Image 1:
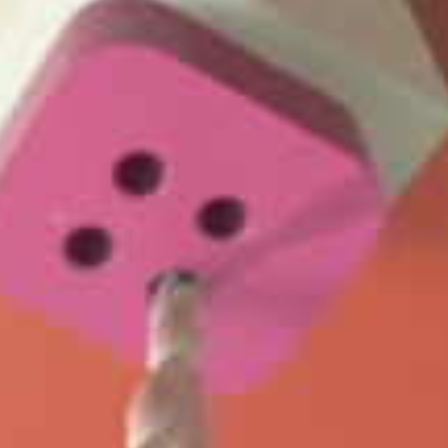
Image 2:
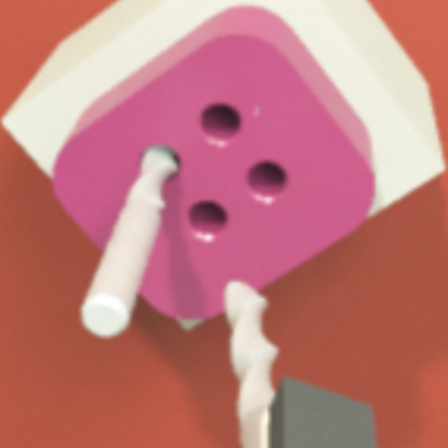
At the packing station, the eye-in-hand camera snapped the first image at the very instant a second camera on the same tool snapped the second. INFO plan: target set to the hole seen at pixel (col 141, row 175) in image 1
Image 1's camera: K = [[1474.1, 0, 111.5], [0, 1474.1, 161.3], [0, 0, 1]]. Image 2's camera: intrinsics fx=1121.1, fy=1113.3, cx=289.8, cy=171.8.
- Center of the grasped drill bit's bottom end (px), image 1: [186, 304]
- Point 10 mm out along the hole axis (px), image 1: [142, 213]
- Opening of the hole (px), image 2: [266, 181]
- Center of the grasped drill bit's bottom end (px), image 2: [244, 294]
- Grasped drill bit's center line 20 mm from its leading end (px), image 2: [254, 356]
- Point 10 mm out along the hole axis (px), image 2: [263, 205]
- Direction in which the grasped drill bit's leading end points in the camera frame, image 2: [-0.11, -0.31, 0.94]
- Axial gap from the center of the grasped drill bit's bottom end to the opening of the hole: 31.7 mm
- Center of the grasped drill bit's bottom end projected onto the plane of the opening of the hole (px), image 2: [258, 204]
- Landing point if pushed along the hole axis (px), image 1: [176, 173]

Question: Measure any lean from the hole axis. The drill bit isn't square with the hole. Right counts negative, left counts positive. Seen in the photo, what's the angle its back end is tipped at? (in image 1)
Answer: 8°

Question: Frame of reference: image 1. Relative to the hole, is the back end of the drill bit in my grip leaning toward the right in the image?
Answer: No

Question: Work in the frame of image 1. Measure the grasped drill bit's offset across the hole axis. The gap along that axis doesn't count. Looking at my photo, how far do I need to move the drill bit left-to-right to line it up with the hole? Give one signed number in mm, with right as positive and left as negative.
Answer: -4.7 mm

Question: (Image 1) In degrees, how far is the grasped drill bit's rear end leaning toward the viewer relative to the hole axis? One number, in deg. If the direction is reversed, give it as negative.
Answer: 6

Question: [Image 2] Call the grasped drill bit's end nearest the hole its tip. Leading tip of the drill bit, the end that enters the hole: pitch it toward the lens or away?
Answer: Toward the lens

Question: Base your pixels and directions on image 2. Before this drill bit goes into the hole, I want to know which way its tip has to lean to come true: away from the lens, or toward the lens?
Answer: Toward the lens
